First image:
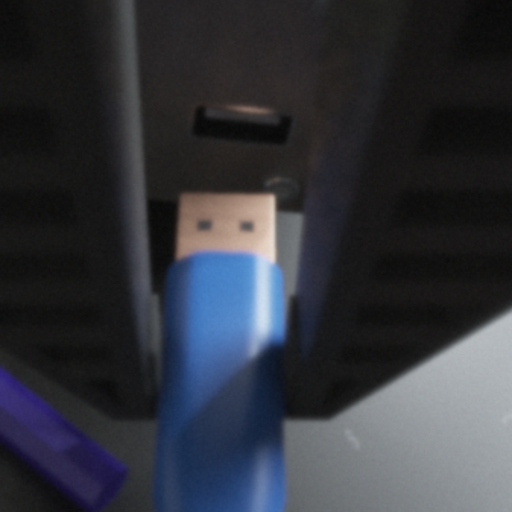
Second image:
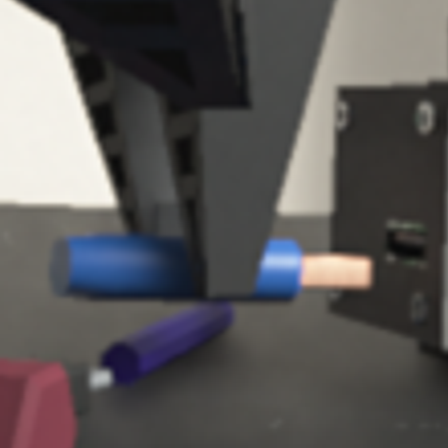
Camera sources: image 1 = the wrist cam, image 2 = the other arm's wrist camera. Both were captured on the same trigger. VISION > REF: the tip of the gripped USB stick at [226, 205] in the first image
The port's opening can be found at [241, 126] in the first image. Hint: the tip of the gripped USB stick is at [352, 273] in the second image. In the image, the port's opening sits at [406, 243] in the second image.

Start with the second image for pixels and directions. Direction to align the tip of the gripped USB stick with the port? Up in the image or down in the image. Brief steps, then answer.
Tip at [352, 273], port at [406, 243]
Gap along the axis ≈ 9.3 mm
Pushed straight in, it lands at [401, 273]
Its miss has a component of 29.2 px down in the image
Scale that way ≈ 6.06 px/mm
Offset = 29.2 / 6.06 = 4.8 mm
Answer: up

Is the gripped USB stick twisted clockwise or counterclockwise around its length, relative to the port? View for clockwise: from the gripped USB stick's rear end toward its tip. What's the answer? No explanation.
counterclockwise

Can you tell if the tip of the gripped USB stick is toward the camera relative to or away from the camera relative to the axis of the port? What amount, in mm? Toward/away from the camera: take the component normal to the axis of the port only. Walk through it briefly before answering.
The second image: tip at [352, 273], port at [406, 243]
The first image: tip at [226, 205], port at [241, 126]
Let g be the gap along the axis, d the offset away from the second image's camera, and s the offset downward in the second image
s ≈ 4.8 mm
In the second image it looks 8.9 mm out along the axis: 0.86 g + 0.5 d - 0.01 s = 8.9
In the first image it looks -2.1 mm across the axis (right is positive): -1.0 d - 0.06 s = -2.1
Solving: g = 9.4 mm, d = 1.8 mm
Answer: away, 1.8 mm

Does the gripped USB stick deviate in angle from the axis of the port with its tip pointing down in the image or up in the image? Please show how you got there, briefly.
Tip at [352, 273]
30 mm back along its center line: [178, 269]
If it were straight, that would be at [179, 276]
The difference has a component of 7.4 px up in the image
At about 6.55 px/mm, that's 7.4 / 6.55 = 1.1 mm
Its rear end leans asin(1.1 / 30) = 2° that way, so its tip points down in the image
Answer: down

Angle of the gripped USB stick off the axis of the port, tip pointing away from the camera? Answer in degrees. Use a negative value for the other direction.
-1
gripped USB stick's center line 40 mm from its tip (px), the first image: [218, 476]
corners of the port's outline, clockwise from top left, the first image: [195, 104], [294, 115], [286, 146], [190, 136]
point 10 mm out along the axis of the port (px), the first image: [242, 183]
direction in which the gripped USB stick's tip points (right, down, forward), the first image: [0.03, -0.85, 0.52]
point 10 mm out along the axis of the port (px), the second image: [353, 244]
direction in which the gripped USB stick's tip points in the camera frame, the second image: [0.90, 0.07, 0.43]
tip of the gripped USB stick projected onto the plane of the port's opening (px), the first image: [226, 153]

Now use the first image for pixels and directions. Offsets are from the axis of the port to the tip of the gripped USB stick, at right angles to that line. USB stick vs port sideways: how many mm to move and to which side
2.1 mm, right

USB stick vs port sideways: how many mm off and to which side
2.1 mm, left
